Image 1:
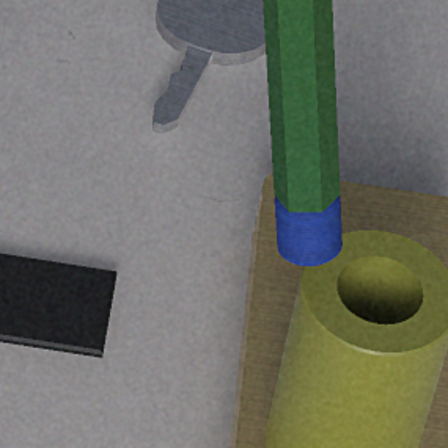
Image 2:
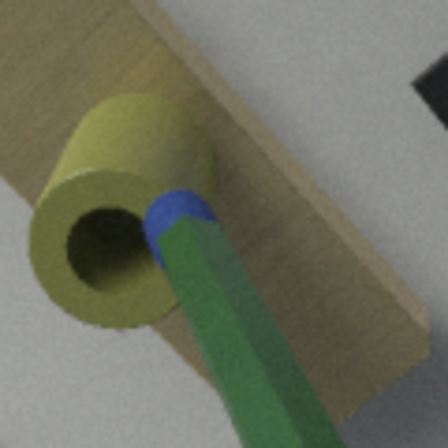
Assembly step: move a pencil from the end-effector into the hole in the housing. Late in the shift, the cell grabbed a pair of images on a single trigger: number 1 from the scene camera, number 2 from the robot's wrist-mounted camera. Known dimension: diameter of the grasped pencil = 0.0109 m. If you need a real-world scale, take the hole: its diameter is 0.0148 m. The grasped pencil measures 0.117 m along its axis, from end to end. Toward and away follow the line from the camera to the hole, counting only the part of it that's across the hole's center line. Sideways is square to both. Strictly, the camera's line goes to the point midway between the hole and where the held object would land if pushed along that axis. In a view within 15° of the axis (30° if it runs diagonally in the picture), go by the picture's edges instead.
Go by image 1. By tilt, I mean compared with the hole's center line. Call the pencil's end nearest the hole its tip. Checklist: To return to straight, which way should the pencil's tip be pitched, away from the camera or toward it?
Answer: The tip should be pitched 8° away from the camera.
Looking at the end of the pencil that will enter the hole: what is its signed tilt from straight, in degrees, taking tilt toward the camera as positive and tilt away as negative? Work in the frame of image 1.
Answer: 8°
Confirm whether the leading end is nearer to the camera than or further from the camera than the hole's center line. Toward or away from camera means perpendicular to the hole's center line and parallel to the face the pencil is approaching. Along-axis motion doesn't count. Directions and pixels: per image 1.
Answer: further
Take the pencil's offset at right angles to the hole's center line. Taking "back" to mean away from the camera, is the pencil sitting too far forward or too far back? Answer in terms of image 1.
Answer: too far back
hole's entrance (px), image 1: [380, 289]
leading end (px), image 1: [310, 249]
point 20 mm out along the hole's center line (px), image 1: [400, 211]
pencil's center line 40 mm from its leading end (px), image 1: [300, 53]
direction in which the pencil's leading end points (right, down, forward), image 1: [0.05, 0.85, 0.52]
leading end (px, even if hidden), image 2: [178, 222]
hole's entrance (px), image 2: [112, 251]
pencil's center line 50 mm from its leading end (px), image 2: [244, 352]
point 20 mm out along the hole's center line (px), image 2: [95, 300]
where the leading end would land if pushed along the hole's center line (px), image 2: [181, 211]
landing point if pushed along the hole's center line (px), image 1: [305, 267]
